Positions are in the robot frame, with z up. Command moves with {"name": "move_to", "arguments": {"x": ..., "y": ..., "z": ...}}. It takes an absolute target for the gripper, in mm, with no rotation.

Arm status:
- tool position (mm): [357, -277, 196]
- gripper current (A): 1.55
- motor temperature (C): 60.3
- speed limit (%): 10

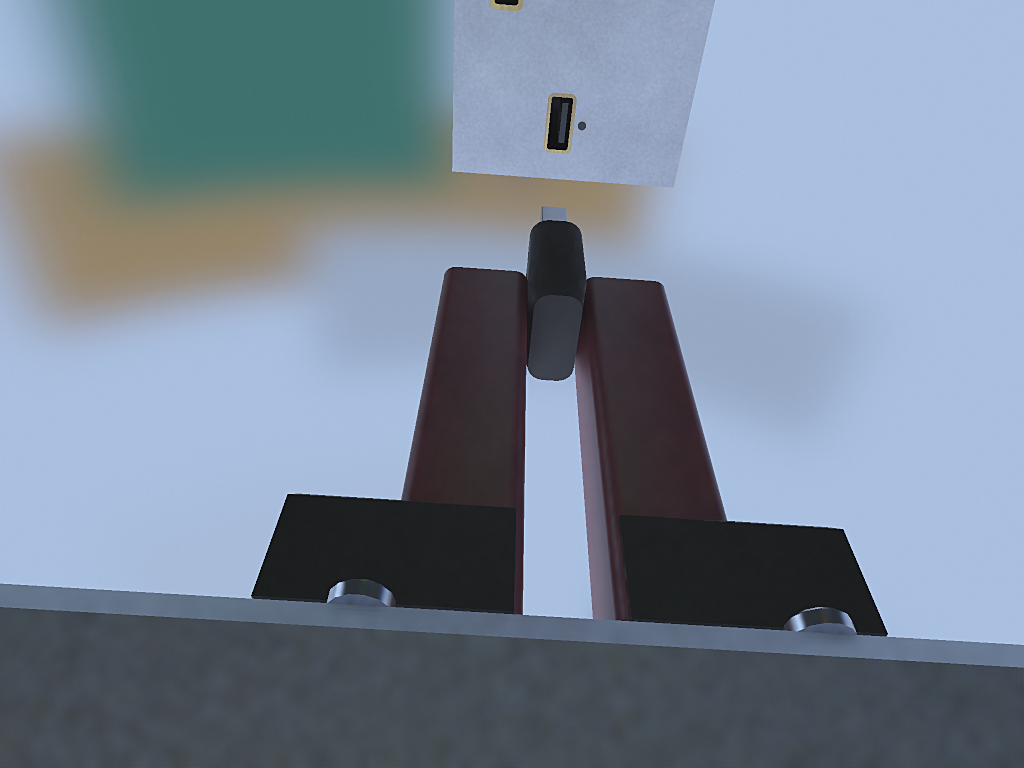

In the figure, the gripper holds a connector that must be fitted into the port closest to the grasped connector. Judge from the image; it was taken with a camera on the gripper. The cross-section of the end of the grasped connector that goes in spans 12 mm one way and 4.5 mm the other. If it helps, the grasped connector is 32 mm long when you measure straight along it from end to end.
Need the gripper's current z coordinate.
196
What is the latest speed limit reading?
10%
